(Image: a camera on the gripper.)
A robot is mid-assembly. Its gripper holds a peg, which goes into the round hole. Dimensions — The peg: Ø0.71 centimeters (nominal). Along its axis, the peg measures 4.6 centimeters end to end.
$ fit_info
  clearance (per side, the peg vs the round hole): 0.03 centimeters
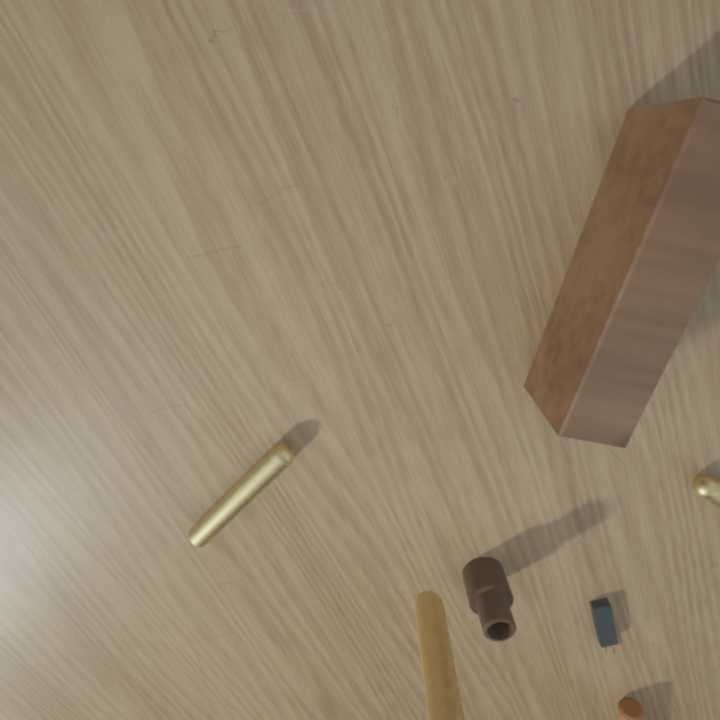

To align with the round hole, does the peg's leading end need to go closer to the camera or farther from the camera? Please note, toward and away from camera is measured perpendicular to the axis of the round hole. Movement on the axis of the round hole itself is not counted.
farther
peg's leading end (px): (427, 594)
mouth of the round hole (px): (499, 630)
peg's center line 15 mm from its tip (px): (436, 651)
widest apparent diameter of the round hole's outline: 26 px
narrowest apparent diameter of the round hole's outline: 17 px
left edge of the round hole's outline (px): (487, 633)
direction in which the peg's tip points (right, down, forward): [0.00, -0.40, 0.92]
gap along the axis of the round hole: 12.7 mm
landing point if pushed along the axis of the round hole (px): (421, 555)
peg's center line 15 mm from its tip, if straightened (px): (436, 651)
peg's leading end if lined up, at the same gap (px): (512, 672)
